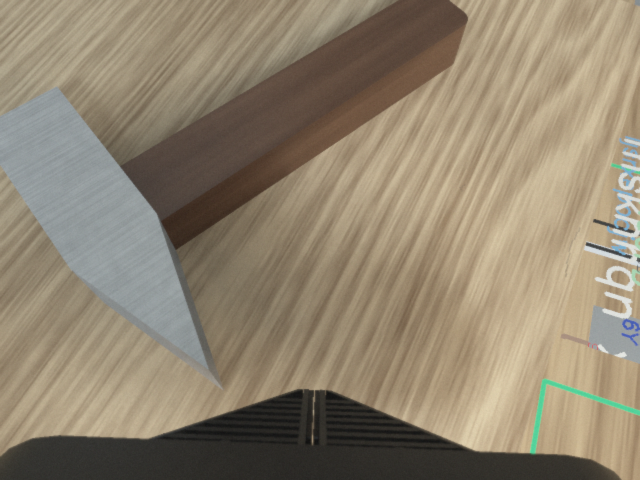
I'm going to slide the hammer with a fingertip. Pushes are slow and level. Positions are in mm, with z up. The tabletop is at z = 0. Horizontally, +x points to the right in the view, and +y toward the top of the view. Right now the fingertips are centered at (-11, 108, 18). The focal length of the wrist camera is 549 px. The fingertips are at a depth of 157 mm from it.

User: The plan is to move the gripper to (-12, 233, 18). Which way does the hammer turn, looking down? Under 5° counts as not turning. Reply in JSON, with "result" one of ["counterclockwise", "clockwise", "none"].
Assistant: {"result": "counterclockwise"}
